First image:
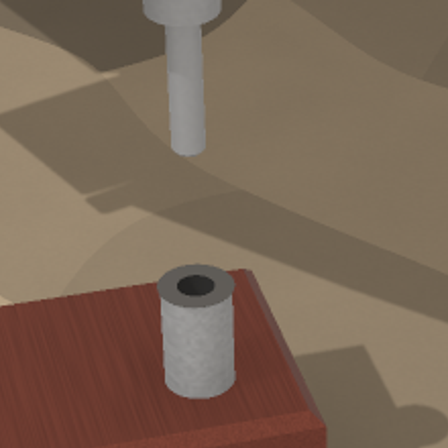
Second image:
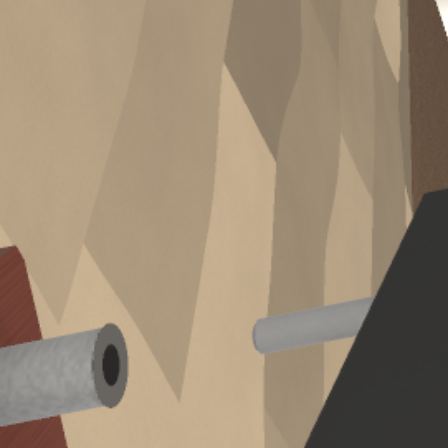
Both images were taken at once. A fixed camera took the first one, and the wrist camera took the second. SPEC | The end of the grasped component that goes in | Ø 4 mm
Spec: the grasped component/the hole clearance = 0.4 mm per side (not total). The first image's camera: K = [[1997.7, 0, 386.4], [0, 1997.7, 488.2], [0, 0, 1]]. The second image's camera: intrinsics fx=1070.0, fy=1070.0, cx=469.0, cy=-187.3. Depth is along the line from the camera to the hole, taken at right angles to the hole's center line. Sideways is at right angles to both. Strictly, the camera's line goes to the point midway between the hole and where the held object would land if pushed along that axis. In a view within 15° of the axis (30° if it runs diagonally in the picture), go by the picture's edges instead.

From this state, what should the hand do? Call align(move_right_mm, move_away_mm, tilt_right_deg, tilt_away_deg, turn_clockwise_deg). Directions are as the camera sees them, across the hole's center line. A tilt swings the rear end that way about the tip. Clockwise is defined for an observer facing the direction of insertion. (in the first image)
align(0.1, -0.1, 0, 0, 0)
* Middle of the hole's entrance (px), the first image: (195, 285)
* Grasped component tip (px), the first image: (188, 151)
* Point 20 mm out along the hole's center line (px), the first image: (189, 142)
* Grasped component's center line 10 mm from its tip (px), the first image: (185, 73)
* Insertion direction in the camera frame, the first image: [-0.02, 0.77, 0.64]
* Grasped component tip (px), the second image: (256, 337)
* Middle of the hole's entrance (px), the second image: (110, 364)
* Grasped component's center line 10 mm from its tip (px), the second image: (334, 322)
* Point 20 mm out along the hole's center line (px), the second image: (265, 334)
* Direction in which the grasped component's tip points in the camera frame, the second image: [-0.97, 0.22, 0.07]
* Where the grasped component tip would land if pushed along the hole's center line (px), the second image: (110, 366)
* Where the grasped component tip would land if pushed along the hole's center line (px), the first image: (194, 285)
